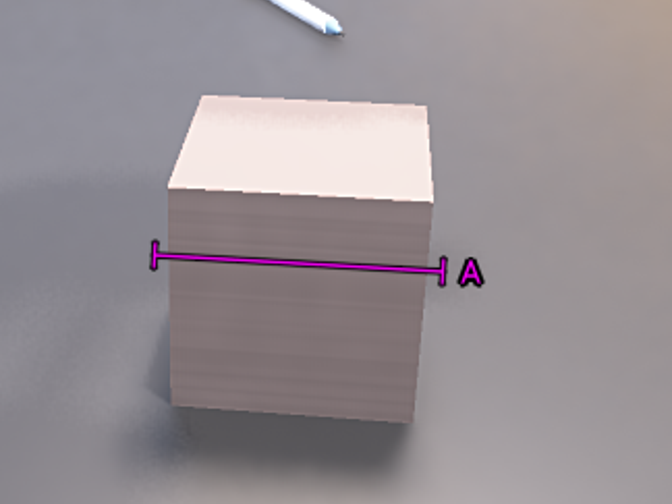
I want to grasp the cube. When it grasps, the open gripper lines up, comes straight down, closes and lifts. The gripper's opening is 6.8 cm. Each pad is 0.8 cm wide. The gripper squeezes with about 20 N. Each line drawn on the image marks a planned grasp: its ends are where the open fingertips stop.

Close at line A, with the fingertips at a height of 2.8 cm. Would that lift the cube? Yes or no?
Yes
